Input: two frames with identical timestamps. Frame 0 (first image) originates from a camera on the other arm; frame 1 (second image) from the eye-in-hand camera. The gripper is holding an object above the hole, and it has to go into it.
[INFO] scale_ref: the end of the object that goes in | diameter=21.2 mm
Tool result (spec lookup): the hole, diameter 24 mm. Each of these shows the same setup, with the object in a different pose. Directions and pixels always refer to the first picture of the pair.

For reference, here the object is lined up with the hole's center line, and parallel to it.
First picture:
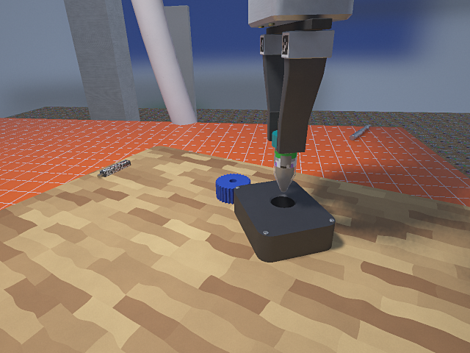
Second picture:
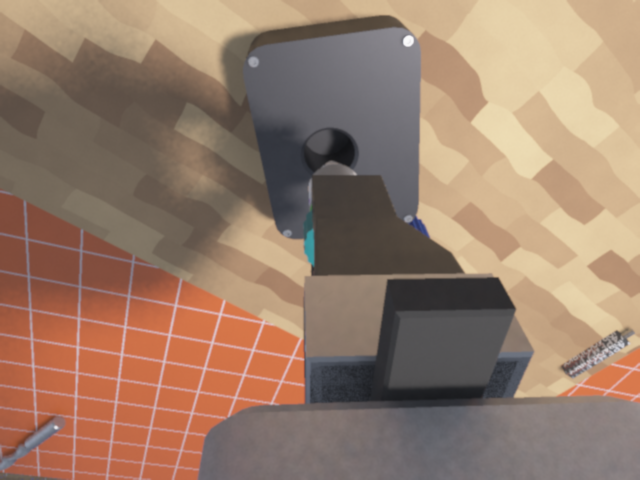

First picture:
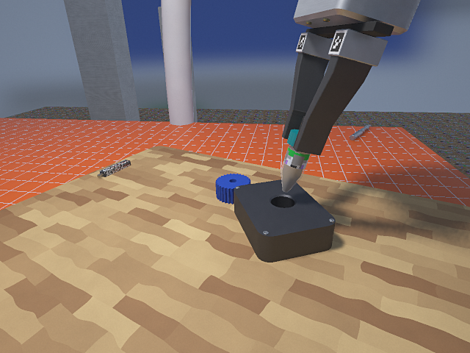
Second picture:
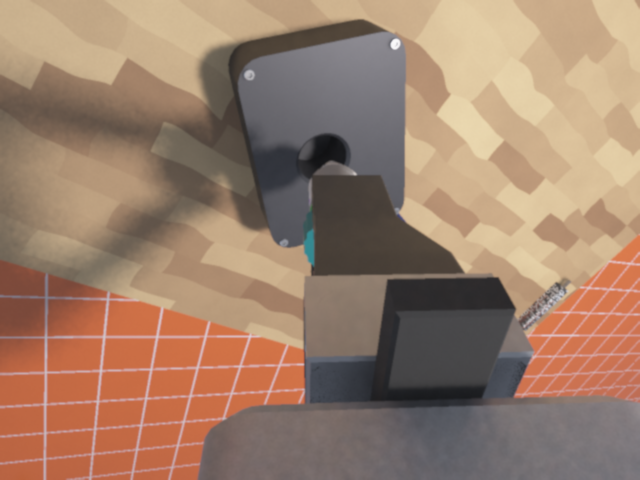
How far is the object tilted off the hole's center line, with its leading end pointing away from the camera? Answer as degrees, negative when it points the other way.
-5
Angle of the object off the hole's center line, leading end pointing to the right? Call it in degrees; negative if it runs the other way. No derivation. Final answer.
-14
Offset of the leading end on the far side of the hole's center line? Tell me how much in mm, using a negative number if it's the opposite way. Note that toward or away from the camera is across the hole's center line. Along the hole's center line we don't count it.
-3
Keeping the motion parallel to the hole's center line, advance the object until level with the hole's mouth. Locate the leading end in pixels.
x=284, y=202

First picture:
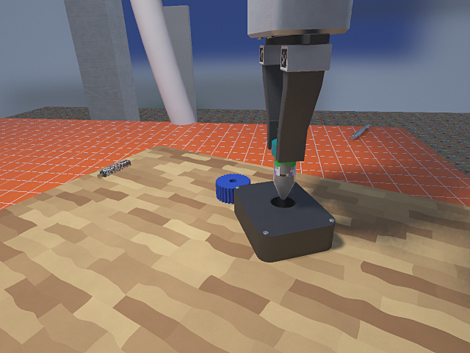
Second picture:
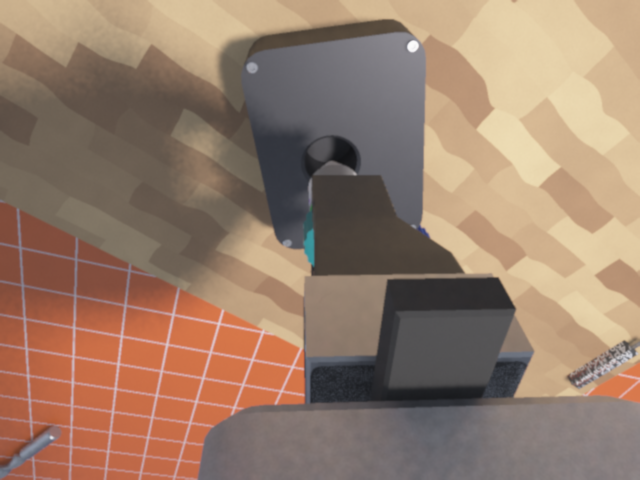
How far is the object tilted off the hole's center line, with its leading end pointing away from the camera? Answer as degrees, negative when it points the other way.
0
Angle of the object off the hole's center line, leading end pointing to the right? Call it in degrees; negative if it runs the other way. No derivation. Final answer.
0
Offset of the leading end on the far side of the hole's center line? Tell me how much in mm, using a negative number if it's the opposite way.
0
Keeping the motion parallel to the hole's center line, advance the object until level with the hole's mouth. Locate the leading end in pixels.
x=282, y=200
